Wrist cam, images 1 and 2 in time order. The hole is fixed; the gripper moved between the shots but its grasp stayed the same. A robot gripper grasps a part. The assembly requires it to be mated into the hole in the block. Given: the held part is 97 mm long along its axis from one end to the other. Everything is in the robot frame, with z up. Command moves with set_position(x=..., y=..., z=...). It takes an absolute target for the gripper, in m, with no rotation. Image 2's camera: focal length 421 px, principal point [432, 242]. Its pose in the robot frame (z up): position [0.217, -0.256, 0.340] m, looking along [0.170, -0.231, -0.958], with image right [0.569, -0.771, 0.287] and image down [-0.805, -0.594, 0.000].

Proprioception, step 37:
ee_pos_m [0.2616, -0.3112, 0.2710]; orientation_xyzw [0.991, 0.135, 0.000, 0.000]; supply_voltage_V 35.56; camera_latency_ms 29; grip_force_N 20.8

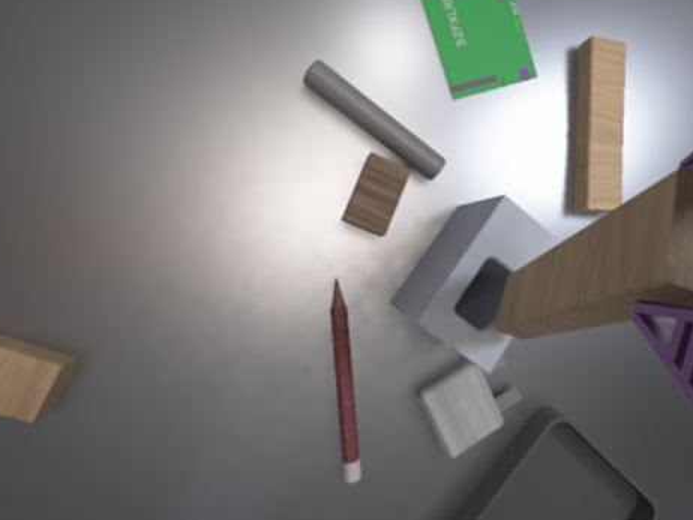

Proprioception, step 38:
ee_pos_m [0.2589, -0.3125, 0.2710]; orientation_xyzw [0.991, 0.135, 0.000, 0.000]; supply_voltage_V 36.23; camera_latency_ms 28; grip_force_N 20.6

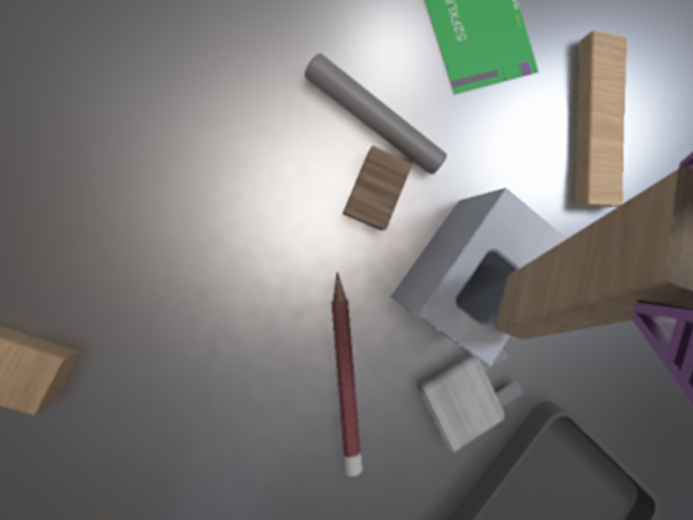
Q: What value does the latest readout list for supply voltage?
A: 36.23 V

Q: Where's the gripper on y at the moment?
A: -0.3125

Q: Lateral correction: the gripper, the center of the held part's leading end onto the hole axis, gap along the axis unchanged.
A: set_position(x=0.2590, y=-0.2999, z=0.2710)

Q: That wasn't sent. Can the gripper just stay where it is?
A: set_position(x=0.2589, y=-0.3125, z=0.2710)
